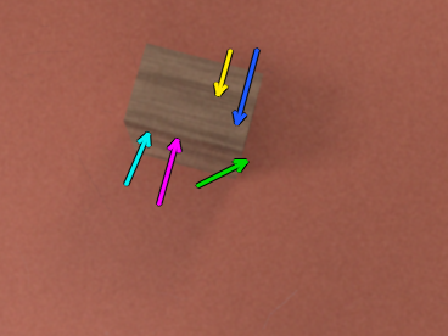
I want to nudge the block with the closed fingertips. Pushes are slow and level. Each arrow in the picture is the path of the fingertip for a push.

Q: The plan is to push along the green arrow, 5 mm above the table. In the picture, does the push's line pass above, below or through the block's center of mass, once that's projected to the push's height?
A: Below it

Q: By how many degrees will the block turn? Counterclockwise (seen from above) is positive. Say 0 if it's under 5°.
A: 23
